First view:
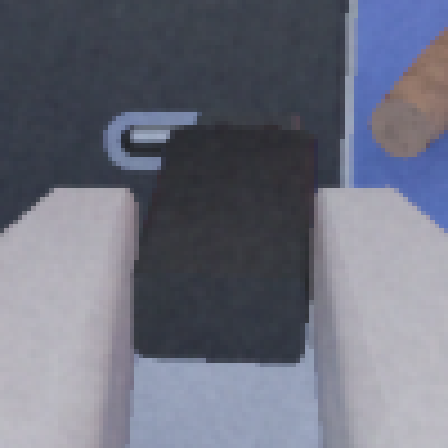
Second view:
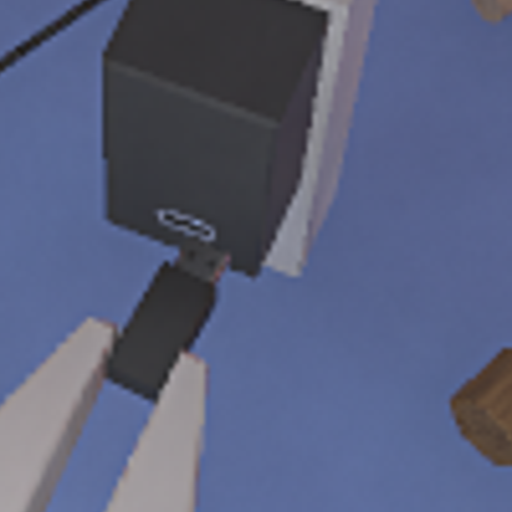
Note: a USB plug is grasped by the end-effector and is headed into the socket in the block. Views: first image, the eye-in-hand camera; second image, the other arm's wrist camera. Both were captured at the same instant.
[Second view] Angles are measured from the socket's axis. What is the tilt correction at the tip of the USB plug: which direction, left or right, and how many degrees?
Left, 5°
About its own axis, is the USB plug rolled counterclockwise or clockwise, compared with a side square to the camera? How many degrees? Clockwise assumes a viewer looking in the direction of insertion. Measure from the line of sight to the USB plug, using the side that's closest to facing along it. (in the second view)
Can't tell exactly from this view: somewhere between 0 deg and 49 deg counterclockwise. I'd look again from closer, or from another side.
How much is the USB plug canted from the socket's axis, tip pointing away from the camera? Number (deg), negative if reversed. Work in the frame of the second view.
-1
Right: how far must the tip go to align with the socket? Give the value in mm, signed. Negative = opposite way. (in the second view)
-5.3
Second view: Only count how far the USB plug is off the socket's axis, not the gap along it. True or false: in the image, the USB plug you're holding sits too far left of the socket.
False
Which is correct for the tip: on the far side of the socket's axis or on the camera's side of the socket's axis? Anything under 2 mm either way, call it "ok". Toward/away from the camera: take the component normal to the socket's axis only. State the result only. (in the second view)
Camera's side
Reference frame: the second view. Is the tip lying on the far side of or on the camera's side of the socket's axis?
Camera's side
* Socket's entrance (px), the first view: [173, 141]
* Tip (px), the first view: [249, 124]
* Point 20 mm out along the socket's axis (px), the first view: [165, 265]
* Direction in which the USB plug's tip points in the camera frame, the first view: [0.07, -0.45, 0.89]
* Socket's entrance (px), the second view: [186, 224]
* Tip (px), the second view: [209, 247]
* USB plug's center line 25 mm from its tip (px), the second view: [140, 369]
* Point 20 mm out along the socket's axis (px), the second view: [140, 322]
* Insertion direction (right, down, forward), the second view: [0.40, -0.89, 0.24]
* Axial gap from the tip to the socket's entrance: 4.3 mm
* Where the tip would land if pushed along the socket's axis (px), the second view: [219, 226]
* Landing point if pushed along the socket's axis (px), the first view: [249, 101]
